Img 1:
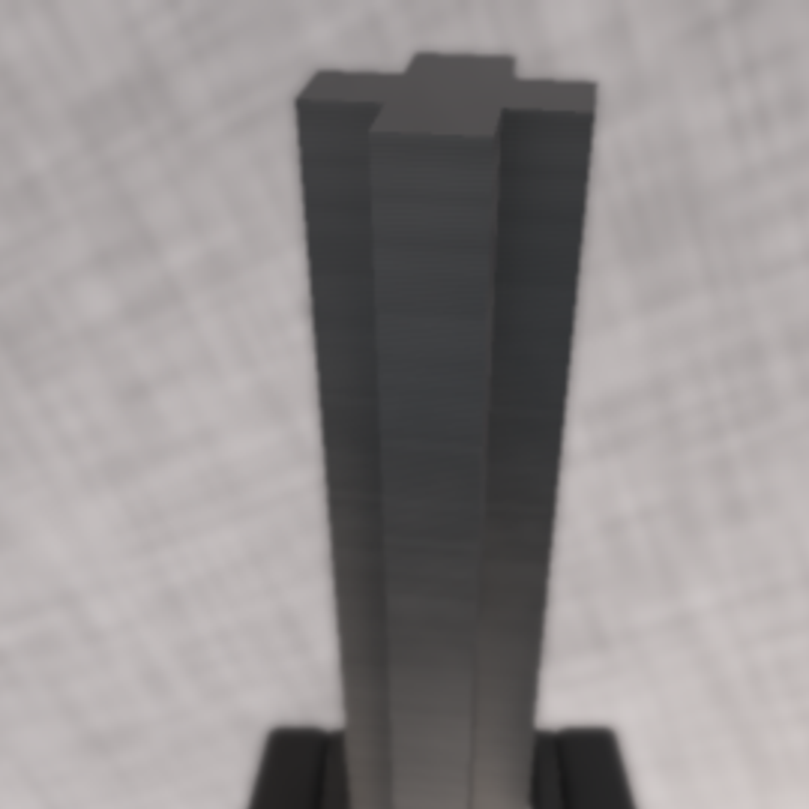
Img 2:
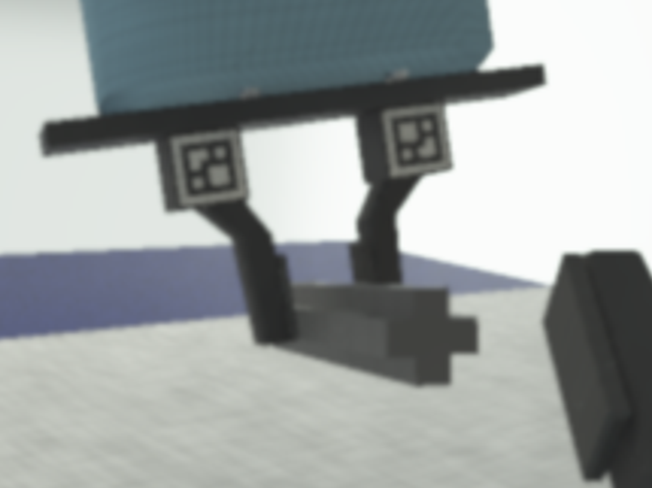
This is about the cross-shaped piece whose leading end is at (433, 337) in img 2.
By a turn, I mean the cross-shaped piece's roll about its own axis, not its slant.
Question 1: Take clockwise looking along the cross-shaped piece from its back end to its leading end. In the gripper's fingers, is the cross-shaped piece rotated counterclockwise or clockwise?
Counterclockwise
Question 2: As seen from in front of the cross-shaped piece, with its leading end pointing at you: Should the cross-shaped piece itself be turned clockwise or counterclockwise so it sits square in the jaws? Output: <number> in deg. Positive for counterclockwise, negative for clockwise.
7
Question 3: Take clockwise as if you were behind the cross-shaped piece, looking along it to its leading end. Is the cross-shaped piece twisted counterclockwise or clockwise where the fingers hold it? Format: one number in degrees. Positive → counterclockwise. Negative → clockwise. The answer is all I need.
7
